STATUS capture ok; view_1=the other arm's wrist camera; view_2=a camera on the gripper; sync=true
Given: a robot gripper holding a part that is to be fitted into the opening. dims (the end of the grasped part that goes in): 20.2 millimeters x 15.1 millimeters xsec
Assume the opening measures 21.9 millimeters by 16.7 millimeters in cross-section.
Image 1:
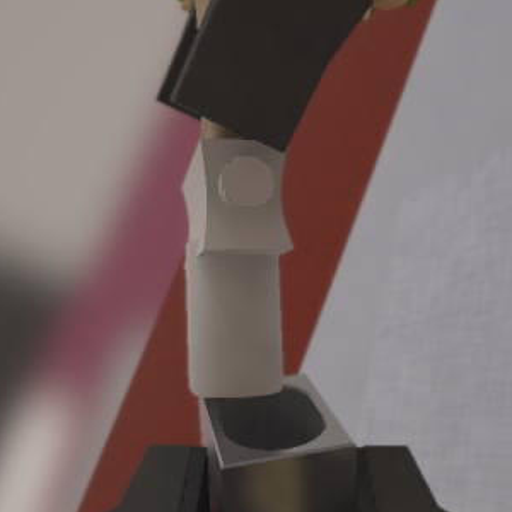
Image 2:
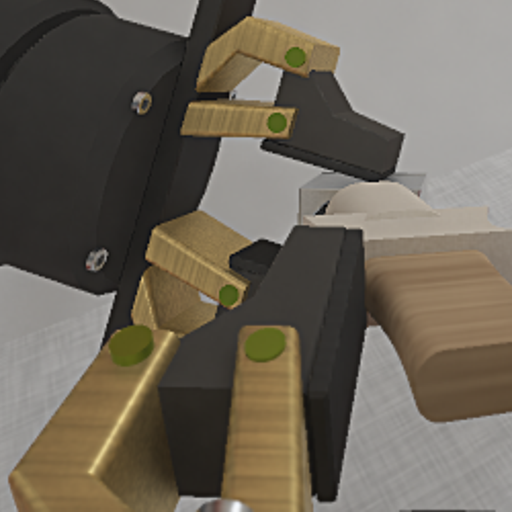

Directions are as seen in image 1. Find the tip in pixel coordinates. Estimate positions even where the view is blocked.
[235, 390]
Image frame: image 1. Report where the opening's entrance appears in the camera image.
[269, 413]
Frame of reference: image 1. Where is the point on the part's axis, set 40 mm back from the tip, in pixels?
[227, 159]
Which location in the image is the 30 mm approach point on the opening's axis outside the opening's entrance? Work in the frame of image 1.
[263, 239]
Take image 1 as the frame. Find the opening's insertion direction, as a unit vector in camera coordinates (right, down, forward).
[0.03, 0.97, 0.25]
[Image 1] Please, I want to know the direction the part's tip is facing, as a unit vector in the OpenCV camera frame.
[0.04, 0.99, -0.10]
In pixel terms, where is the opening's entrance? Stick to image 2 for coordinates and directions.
[358, 238]
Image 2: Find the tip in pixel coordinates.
[371, 217]
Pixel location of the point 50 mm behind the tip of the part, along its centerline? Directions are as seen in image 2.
[446, 305]
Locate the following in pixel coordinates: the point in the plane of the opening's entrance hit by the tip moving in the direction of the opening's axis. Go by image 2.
[373, 214]
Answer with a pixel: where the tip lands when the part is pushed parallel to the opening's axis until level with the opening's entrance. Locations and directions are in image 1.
[236, 408]
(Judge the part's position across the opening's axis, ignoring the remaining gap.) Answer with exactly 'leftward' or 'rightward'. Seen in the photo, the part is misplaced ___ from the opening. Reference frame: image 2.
rightward
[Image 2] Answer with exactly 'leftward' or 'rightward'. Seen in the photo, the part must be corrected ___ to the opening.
leftward
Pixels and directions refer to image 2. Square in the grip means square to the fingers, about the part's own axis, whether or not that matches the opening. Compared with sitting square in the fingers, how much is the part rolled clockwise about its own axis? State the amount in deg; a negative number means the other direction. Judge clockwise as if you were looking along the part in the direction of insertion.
1
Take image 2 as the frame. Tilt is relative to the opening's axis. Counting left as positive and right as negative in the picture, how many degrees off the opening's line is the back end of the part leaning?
-20°
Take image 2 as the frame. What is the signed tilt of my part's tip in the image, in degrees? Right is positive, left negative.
-20°
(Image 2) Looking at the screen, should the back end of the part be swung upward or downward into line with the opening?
upward
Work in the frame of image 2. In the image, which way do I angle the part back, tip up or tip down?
Tip down
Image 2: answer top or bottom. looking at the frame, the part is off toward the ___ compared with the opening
top
